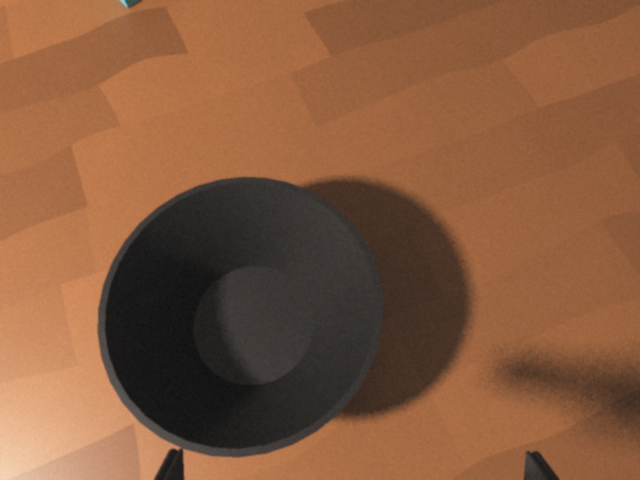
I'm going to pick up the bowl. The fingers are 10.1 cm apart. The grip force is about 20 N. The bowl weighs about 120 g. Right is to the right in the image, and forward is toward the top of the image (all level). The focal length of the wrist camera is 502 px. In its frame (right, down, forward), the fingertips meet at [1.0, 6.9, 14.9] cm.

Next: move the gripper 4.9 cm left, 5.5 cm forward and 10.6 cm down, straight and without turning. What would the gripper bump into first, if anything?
The bowl
